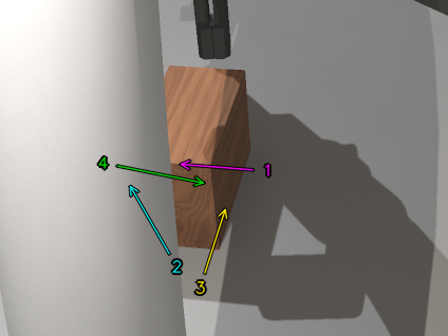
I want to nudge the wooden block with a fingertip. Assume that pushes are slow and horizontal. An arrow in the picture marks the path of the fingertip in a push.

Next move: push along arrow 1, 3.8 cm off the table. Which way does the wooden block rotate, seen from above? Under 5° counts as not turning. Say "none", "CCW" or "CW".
CW

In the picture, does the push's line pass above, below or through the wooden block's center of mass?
Below it

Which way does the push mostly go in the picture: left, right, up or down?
left

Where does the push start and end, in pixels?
From (253, 169) to (181, 164)
